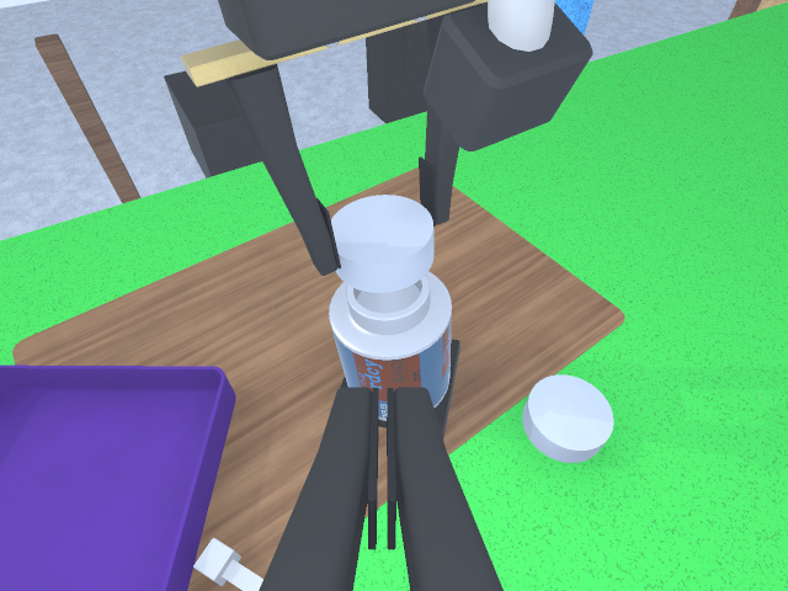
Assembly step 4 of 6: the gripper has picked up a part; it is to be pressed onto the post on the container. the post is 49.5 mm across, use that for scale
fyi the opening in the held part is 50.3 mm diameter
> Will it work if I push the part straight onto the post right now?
Yes. It's lined up and straight, so guide it straight on.
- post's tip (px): [387, 286]
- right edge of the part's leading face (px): [433, 249]
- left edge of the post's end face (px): [347, 291]
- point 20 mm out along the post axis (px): [384, 262]
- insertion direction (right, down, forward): [0.07, 0.67, 0.74]
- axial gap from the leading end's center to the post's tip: 24.4 mm
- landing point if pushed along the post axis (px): [387, 286]
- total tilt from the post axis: 0°
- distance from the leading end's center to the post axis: 0.2 mm
